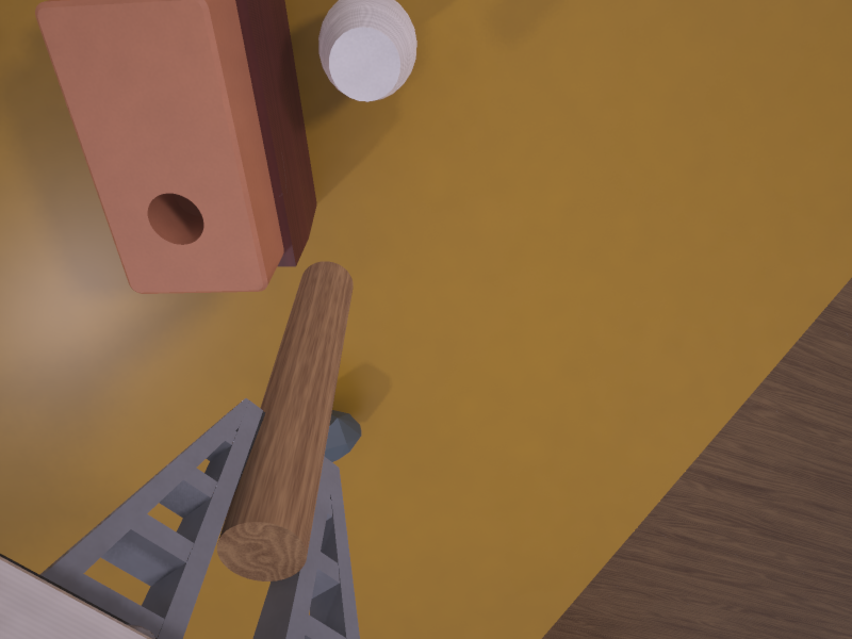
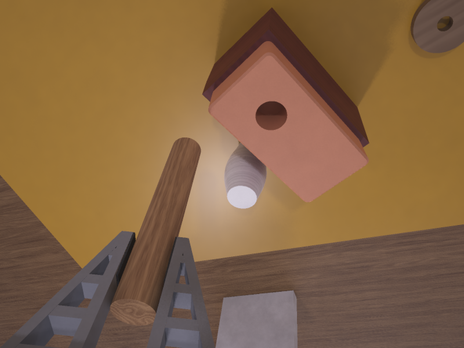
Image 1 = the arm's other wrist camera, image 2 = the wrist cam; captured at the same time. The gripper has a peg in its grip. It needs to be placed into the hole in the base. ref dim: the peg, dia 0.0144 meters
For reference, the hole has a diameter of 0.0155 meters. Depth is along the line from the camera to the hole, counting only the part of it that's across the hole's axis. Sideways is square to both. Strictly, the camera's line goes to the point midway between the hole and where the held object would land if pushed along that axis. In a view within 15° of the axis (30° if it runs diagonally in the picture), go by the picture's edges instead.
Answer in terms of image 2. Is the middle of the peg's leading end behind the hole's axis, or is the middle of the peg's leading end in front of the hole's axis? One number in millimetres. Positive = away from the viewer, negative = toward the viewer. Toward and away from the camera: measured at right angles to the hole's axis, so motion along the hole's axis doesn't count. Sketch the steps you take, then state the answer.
Image 2: tip at [186, 149], hole at [271, 116]
Image 1: tip at [327, 284], hole at [175, 219]
Let g be the gap along the axis, d the offset away from image 2's camera, and s the offset to the right in image 2
s ≈ -39.2 mm
In image 2 it looks 12.4 mm out along the axis: 0.42 g + 0.88 d + 0.24 s = 12.4
In image 1 it looks -11.7 mm out along the axis: 0.56 g - 0.83 d - 0.06 s = -11.7
Solving: g = 6.8 mm, d = 21.5 mm
Answer: 21.5
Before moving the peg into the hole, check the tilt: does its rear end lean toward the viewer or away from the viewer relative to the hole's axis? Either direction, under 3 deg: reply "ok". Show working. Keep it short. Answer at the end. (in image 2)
If it were straight, the peg would be seen about 31° from end-on
It's seen about 36° from end-on
Its rear end leans 36 - 31 = 5° away from the viewer, so its tip points toward the viewer
Answer: Away
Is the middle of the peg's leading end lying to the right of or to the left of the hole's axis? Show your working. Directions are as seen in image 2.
Tip at [186, 149], hole at [271, 116]
Gap along the axis ≈ 6.7 mm
Pushed straight in, it lands at [188, 143]
Its miss has a component of 77.8 px to the left
Scale that way ≈ 1.99 px/mm
Offset = 77.8 / 1.99 = 39.1 mm
Answer: Left
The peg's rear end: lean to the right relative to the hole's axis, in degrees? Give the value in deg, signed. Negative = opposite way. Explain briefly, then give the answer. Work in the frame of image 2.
Tip at [186, 149]
50 mm back along its center line: [163, 219]
If it were straight, that would be at [166, 213]
The difference has a component of 2.3 px to the left
At about 2.56 px/mm, that's 2.3 / 2.56 = 0.9 mm
Its rear end leans asin(0.9 / 50) = 1° that way, so its tip points to the right
Answer: -1
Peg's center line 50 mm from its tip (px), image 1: [299, 397]
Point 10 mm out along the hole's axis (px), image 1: [161, 235]
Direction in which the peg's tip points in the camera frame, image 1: [-0.01, -0.52, 0.85]
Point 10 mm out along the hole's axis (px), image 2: [272, 125]
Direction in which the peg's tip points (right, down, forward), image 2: [0.08, -0.61, 0.79]
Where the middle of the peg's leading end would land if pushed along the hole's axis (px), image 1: [331, 272]
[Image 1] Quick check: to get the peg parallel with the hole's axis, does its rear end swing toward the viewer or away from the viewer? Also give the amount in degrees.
Away, 4 deg
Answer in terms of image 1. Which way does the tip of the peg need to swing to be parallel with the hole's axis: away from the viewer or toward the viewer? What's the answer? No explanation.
Toward
